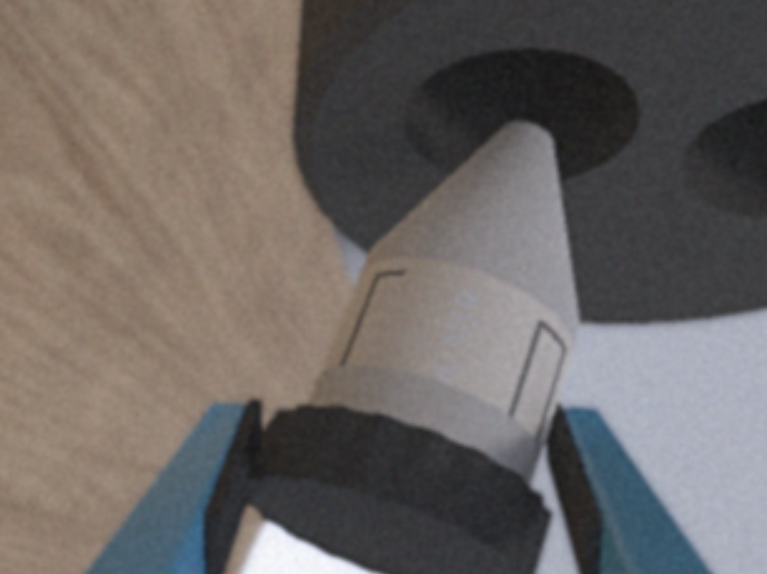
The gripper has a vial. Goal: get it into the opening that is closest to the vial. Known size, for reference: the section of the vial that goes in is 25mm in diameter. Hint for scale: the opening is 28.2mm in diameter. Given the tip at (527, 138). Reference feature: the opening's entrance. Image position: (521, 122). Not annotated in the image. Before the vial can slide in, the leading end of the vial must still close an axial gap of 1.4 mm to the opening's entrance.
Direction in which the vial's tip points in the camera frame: [0.31, -0.84, 0.44]
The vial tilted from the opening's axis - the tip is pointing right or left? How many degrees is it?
18 degrees right
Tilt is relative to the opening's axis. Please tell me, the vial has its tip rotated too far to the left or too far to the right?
Too far to the right.
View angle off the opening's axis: 55 degrees
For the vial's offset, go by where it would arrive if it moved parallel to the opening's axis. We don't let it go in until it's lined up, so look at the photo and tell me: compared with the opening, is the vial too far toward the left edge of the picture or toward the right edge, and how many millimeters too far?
Toward the right edge, 0.7 mm
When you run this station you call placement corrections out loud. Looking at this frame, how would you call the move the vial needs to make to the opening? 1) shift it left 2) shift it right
1
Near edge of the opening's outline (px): (517, 48)
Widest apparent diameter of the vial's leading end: 52 px
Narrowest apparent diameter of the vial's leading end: 29 px
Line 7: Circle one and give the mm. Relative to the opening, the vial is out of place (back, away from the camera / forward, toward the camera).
Back, away from the camera, 1.4 mm
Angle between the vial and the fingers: 52 degrees
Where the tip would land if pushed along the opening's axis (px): (526, 128)
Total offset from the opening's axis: 0.0015 m
